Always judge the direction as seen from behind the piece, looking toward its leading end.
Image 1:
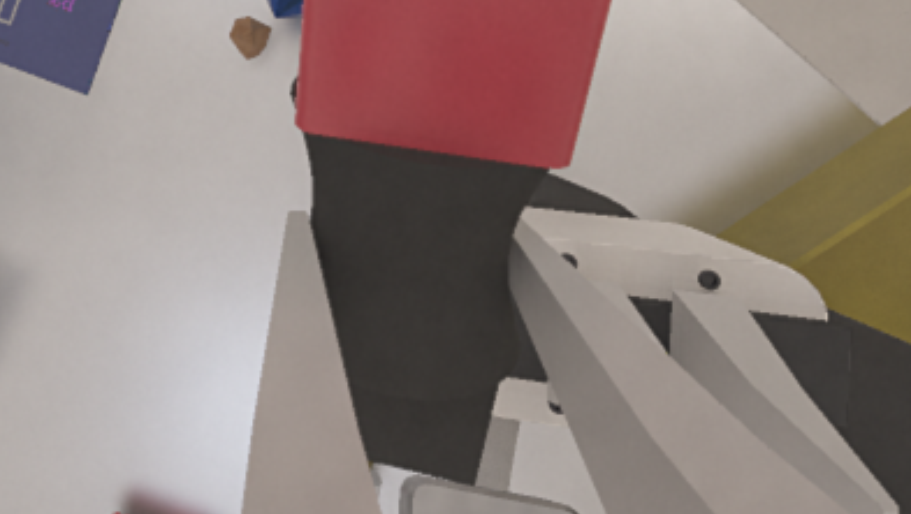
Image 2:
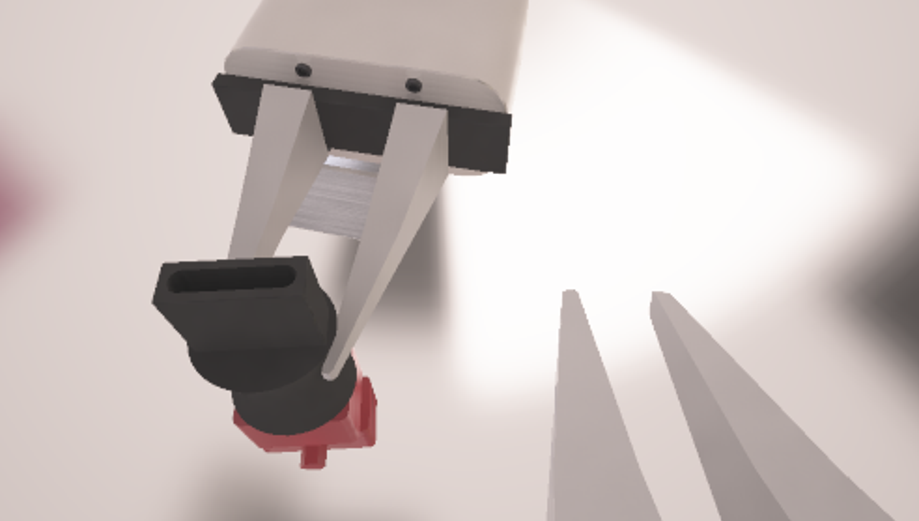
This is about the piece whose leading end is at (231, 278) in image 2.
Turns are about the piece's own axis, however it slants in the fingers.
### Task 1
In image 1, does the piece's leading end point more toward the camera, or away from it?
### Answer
away
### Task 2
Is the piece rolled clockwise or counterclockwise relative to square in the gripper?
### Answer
clockwise
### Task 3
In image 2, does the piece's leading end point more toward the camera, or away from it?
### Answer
toward
